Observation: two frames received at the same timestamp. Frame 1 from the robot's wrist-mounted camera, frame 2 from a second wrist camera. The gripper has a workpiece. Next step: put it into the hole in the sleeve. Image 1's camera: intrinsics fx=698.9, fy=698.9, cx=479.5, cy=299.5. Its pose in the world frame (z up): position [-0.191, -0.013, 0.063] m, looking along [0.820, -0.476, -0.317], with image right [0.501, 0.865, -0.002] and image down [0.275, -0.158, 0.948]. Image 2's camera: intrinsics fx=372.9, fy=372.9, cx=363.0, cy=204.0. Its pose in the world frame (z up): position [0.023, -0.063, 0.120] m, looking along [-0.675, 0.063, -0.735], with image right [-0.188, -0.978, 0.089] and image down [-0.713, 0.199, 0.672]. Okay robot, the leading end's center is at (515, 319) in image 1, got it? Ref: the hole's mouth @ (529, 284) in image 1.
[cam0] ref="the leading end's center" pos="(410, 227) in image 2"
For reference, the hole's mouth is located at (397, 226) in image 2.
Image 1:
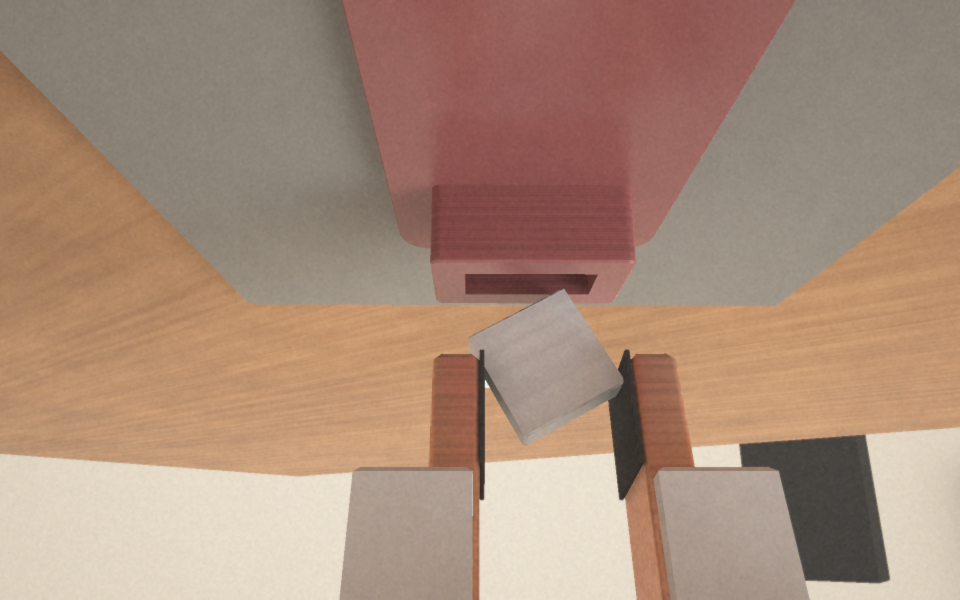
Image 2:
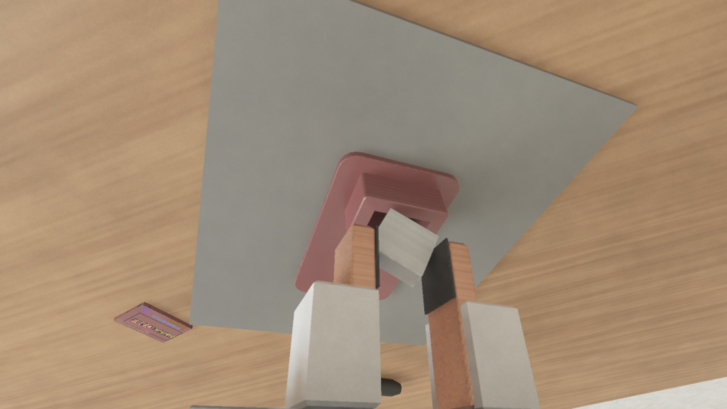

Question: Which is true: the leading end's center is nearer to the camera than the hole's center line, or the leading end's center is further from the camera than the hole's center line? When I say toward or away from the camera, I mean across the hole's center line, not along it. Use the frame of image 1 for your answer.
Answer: Further

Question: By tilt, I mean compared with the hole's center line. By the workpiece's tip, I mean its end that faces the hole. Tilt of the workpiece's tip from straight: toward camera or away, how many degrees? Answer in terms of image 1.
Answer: Away, 5°

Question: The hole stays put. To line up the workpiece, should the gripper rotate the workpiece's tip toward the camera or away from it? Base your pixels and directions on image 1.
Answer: Rotate the tip 5° toward the camera.

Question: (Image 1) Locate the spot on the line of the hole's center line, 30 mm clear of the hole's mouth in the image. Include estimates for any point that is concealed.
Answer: (532, 452)

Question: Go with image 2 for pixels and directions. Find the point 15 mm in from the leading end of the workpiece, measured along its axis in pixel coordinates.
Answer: (396, 254)

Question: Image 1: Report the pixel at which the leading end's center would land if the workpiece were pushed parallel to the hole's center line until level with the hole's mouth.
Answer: (514, 293)

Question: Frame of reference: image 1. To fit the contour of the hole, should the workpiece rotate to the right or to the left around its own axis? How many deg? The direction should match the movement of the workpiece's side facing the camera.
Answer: 0°

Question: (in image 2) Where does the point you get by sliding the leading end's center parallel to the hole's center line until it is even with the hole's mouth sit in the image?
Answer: (408, 218)

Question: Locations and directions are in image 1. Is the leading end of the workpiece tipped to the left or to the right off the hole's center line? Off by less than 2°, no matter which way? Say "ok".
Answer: Left

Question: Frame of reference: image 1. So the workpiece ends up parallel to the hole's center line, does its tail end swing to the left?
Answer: Yes

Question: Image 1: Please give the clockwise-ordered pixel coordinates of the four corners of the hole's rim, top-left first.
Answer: (464, 273), (598, 274), (588, 294), (465, 294)

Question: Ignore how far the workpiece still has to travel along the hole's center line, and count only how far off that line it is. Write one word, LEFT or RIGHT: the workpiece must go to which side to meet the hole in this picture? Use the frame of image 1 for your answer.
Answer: RIGHT

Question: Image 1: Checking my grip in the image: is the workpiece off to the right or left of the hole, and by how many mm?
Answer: Left, 2.6 mm

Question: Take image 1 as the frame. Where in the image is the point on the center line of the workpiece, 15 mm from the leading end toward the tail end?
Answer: (557, 387)

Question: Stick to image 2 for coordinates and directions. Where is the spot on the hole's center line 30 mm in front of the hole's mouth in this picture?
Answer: (411, 291)

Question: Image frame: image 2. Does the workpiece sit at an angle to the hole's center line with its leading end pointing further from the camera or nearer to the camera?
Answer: Further

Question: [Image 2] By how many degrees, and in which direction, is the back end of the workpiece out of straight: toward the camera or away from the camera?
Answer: 11°, toward the camera

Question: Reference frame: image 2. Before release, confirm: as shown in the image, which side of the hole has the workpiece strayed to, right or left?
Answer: Right

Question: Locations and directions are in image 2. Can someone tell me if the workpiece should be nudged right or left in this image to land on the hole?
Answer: It should be nudged left.
